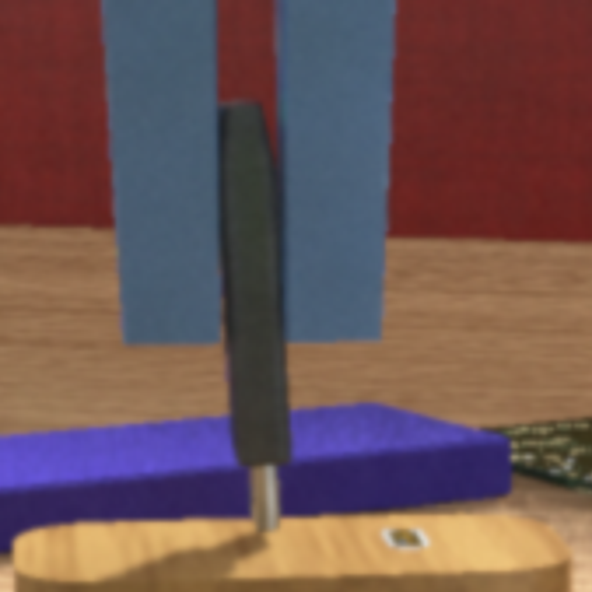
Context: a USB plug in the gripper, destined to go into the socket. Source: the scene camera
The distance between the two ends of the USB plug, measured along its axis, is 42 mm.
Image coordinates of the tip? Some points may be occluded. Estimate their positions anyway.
(266, 524)
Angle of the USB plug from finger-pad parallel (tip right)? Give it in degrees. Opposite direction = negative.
+3
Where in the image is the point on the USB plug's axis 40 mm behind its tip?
(241, 124)
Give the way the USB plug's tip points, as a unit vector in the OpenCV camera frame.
[0.05, 0.98, 0.18]
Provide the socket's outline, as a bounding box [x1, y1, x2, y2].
[387, 529, 424, 547]
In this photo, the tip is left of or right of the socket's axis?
left
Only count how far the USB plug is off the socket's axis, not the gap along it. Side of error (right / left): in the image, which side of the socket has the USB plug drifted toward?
Left
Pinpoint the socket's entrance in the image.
(405, 538)
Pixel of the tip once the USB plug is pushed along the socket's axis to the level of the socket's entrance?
(266, 537)
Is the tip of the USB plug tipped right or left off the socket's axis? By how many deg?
right, 3°
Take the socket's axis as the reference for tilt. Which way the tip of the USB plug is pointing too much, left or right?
It points too much to the right.
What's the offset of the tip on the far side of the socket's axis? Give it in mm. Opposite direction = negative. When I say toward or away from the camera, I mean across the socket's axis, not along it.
+1.0
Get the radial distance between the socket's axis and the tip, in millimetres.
14.0 mm
